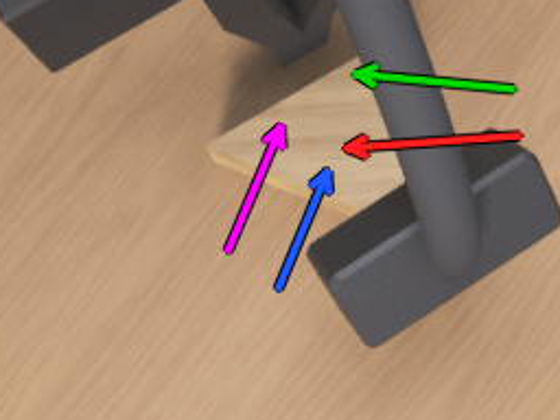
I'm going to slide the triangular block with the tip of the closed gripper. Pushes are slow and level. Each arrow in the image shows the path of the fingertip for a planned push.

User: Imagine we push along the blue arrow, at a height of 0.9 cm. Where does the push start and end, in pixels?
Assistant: From (278, 288) to (327, 172)

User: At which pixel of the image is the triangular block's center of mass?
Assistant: (337, 144)

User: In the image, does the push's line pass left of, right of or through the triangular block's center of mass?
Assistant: Through it

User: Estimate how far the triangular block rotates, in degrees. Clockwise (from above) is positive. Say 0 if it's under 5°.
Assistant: 0
